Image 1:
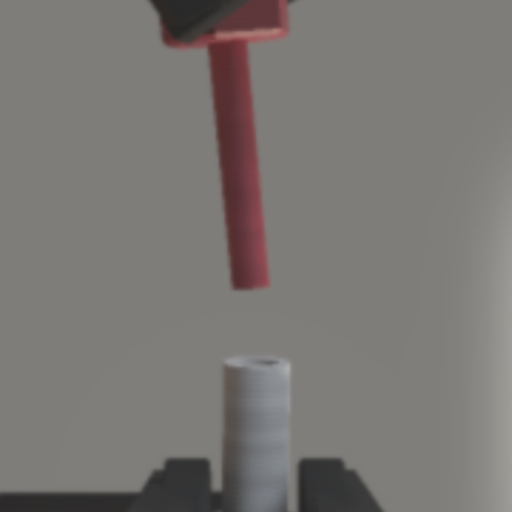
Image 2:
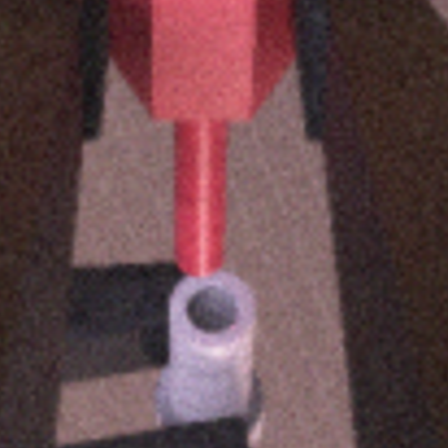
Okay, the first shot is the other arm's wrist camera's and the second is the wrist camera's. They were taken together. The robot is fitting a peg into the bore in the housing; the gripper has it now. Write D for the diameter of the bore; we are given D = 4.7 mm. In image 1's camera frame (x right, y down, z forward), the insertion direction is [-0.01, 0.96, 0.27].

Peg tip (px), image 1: (251, 287)
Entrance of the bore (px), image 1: (256, 362)
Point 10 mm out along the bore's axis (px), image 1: (257, 274)
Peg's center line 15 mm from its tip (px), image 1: (237, 150)
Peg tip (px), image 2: (199, 255)
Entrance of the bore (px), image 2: (212, 307)
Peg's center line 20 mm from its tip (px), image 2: (201, 111)
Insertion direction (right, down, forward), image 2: [0.00, 0.58, 0.81]
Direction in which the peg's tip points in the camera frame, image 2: [0.00, 0.67, 0.74]
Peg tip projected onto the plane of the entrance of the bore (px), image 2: (198, 302)
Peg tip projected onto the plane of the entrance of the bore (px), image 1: (250, 363)
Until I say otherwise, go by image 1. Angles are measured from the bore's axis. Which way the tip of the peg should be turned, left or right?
It should be turned to the left.
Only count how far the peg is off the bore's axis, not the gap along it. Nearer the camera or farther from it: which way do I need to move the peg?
Farther from it.
